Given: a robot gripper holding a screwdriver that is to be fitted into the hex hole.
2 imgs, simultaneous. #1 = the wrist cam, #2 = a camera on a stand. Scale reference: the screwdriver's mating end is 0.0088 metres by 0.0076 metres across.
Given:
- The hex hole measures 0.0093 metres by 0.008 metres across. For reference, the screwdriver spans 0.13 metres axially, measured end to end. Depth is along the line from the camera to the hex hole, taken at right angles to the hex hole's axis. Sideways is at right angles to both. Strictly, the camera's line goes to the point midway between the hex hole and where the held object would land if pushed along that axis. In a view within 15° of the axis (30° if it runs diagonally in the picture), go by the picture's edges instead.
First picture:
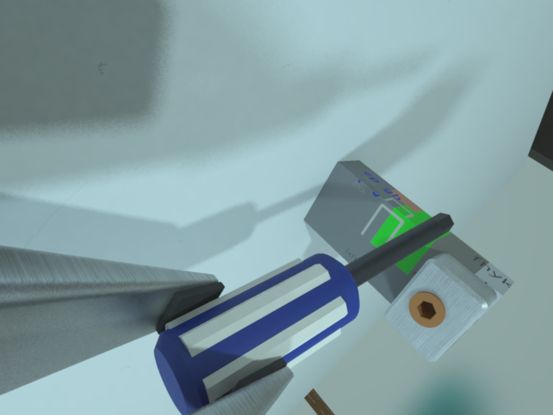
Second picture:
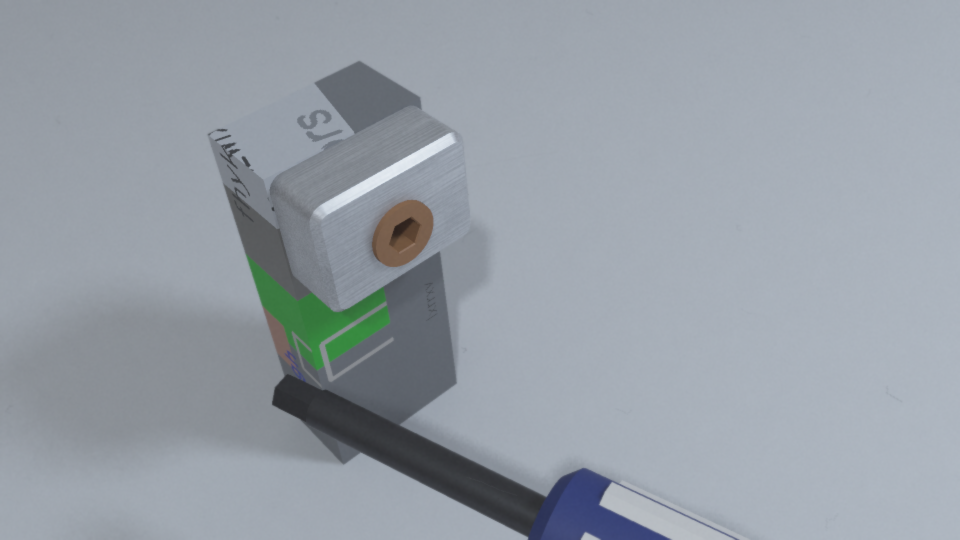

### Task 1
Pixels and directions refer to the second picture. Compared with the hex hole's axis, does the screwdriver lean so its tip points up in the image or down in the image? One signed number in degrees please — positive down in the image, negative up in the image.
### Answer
+15
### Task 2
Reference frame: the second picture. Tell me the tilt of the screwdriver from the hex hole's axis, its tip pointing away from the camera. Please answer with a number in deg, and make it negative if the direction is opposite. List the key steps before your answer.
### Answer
If it were straight, the screwdriver would be seen about 51° from end-on
It's seen about 61° from end-on
Its tail end leans 61 - 51 = 10° away from the camera, so its tip points towards the camera
Final answer: -10
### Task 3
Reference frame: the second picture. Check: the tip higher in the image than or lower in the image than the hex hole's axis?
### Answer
lower
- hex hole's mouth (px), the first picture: (425, 310)
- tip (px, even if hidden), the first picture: (445, 221)
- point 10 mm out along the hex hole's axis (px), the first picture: (417, 316)
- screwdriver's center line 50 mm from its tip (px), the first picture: (368, 265)
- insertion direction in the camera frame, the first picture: [0.66, -0.11, 0.75]
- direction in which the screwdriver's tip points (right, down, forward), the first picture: [0.79, -0.31, 0.53]
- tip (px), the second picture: (282, 390)
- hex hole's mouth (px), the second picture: (405, 235)
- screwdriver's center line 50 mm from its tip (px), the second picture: (475, 486)
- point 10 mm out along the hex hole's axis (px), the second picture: (432, 255)
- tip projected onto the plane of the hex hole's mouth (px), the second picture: (272, 379)
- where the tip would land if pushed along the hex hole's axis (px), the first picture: (448, 219)
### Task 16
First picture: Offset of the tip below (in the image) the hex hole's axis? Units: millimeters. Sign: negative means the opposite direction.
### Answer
-28.1
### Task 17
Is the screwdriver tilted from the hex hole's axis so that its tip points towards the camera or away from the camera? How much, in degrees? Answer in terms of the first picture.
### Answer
towards, 19°
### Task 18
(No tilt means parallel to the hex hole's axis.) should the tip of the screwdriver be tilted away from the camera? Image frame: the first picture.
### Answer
yes
